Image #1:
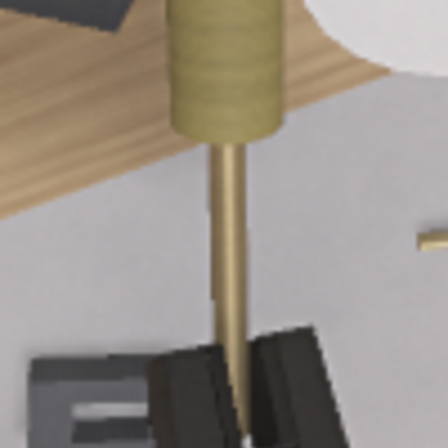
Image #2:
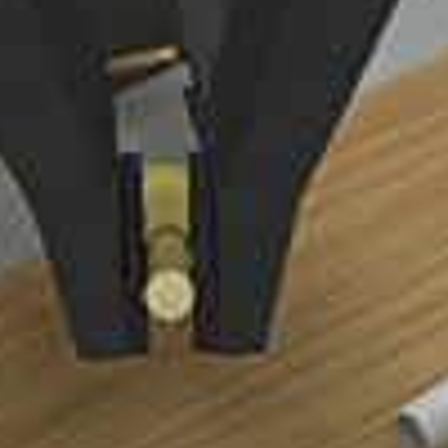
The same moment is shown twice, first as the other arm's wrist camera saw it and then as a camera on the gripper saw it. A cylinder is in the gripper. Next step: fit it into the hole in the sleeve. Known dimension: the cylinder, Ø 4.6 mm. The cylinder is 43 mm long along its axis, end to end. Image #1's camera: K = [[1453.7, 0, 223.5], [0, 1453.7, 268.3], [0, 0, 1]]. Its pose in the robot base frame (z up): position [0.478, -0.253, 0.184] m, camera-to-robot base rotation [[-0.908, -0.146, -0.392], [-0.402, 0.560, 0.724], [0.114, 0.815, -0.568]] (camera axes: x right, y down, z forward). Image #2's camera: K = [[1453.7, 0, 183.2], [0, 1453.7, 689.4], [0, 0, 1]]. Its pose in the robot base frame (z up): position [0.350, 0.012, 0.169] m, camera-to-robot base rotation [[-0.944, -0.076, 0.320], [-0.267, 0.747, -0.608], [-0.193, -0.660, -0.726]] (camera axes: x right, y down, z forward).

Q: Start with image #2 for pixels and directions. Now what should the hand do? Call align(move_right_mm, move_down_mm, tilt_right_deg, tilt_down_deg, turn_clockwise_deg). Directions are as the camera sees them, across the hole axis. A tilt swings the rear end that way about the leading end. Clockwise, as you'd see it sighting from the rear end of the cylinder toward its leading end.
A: align(0.0, -0.3, 0, 0, 0)

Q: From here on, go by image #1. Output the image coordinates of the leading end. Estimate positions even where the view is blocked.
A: [227, 138]

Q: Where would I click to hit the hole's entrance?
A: [227, 120]

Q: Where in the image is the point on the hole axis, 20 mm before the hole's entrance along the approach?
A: [230, 269]

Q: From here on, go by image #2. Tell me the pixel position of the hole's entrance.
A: [167, 247]

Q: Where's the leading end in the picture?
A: [167, 252]

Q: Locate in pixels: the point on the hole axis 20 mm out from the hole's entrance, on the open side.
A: [168, 264]

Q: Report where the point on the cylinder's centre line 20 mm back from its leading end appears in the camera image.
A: [168, 269]

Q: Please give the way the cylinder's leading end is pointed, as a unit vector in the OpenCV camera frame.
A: [-0.01, -0.38, 0.93]

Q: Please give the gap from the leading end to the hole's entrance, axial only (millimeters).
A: 2.4

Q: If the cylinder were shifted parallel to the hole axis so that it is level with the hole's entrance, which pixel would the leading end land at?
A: [167, 250]

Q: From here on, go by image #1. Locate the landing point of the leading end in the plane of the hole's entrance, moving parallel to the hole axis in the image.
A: [226, 119]

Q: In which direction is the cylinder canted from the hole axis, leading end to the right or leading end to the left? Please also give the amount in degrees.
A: 0.0 deg

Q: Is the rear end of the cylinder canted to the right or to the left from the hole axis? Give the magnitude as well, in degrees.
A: 0.0 deg

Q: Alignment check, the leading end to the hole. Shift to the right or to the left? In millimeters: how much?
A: 0.1 mm right
